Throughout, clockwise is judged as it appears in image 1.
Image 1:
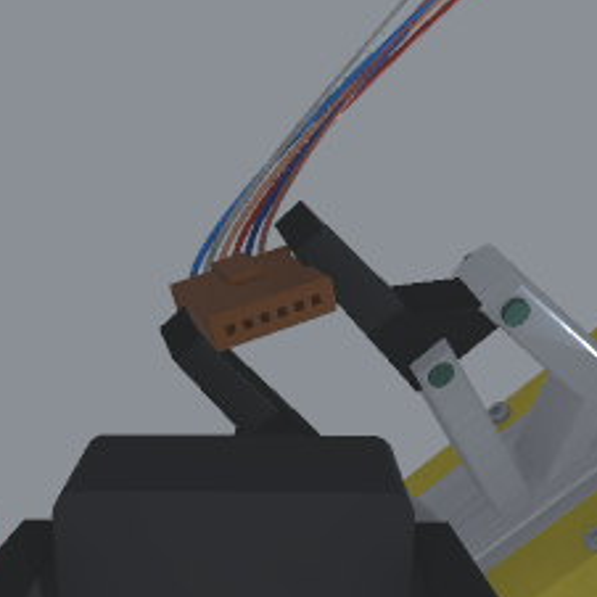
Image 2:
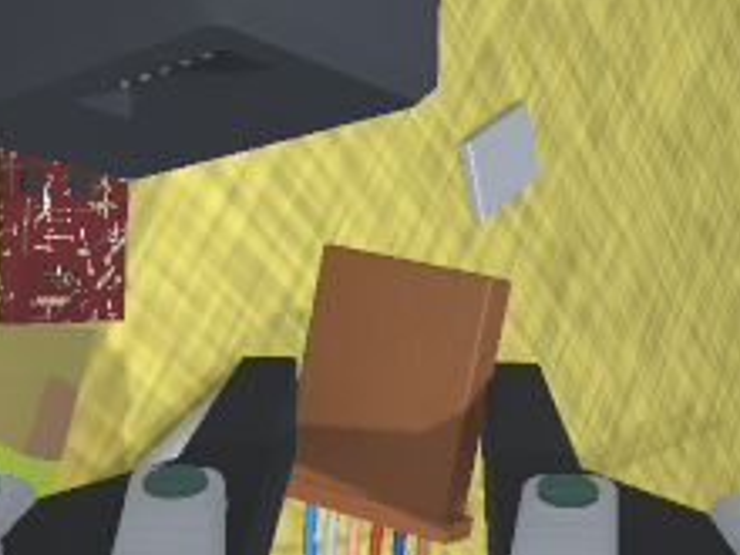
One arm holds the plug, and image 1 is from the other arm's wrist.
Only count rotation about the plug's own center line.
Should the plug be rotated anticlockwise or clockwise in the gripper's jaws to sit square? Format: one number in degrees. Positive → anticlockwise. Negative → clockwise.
+26
